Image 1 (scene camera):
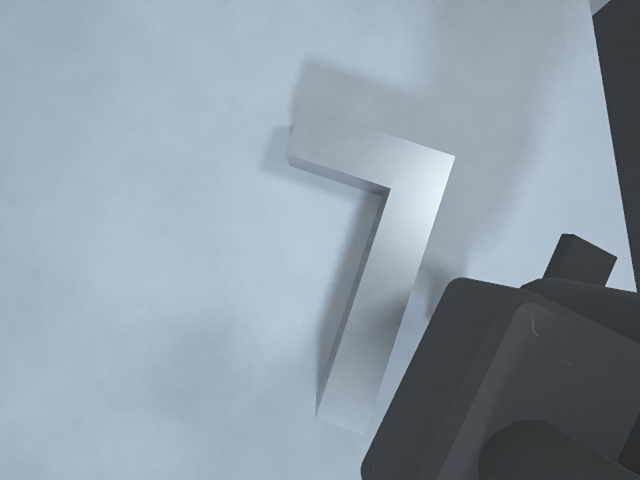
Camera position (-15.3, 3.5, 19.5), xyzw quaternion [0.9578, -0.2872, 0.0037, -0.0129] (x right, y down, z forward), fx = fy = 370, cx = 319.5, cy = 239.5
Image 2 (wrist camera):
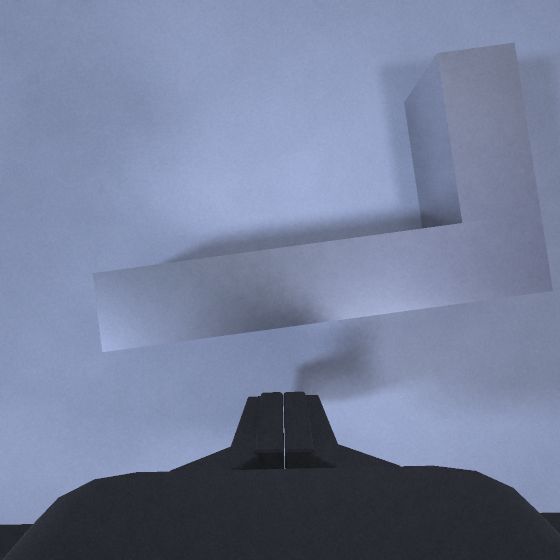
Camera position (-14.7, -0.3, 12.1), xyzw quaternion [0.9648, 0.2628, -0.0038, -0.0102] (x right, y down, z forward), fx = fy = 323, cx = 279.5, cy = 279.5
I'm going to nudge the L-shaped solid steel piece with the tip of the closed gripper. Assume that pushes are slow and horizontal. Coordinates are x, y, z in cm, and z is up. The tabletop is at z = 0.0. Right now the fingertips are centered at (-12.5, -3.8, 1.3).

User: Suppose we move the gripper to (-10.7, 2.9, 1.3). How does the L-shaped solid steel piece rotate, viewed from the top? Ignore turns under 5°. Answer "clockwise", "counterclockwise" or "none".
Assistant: counterclockwise

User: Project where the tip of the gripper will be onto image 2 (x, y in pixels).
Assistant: (431, 265)

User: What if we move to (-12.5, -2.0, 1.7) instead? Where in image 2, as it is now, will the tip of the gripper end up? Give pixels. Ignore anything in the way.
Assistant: (312, 367)

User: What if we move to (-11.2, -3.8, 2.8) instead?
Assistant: (325, 455)

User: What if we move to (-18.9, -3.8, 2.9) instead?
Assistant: (90, 318)

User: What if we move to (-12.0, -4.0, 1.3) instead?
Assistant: (295, 425)
